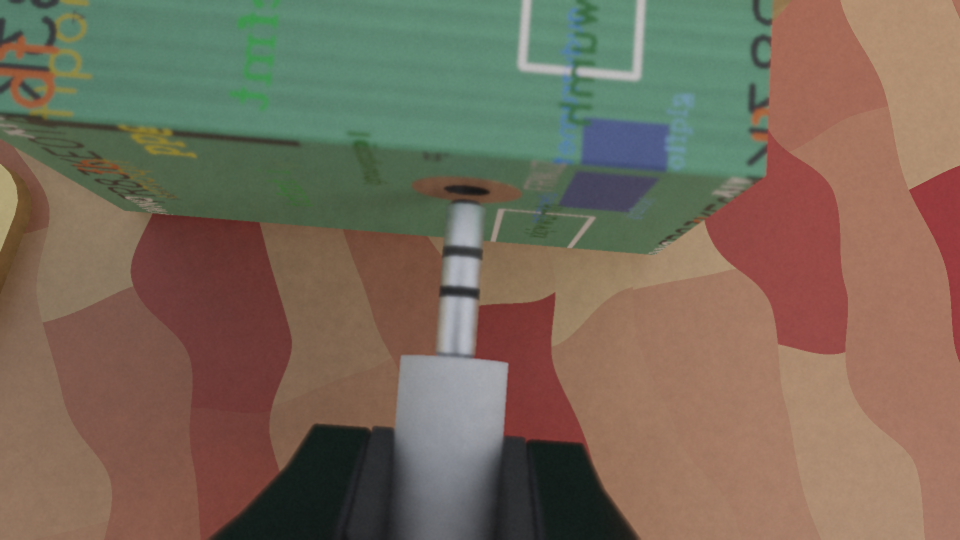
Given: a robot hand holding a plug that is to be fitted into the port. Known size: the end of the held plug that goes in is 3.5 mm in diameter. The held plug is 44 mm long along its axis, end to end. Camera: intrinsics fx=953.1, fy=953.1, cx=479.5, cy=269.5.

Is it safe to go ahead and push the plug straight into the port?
Yes. It's lined up and straight, so slide it straight in.

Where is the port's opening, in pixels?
[466, 190]

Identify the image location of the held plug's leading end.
[466, 202]

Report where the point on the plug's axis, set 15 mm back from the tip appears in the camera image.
[453, 371]

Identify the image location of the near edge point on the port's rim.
[467, 184]

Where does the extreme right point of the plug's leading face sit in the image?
[480, 203]

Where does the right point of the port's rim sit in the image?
[490, 192]

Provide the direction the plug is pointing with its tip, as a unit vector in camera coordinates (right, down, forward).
[0.07, -0.99, 0.14]

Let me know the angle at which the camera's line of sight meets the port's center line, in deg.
77

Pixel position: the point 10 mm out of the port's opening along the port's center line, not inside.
[457, 301]

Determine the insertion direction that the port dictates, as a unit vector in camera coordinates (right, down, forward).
[0.08, -0.99, 0.14]

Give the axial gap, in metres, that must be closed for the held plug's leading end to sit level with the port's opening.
0.0011 m

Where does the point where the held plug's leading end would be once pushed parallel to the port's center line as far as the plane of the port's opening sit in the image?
[467, 189]

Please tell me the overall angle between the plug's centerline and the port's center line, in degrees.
0

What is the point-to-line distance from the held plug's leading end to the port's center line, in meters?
0.0002
